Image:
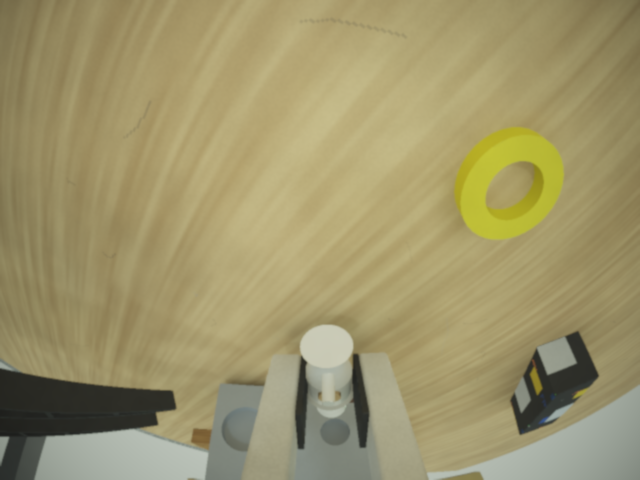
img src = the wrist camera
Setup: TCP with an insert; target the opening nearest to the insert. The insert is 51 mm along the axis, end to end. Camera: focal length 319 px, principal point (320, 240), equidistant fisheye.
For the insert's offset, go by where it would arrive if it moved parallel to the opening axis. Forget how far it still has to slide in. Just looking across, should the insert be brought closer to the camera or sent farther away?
closer
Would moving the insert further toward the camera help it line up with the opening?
Yes
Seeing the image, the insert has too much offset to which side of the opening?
The left
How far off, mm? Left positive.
3 mm
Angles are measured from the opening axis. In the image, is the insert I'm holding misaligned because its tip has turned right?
Yes
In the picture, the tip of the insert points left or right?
right
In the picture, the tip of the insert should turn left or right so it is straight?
left
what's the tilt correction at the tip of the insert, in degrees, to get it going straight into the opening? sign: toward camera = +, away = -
-3.0°
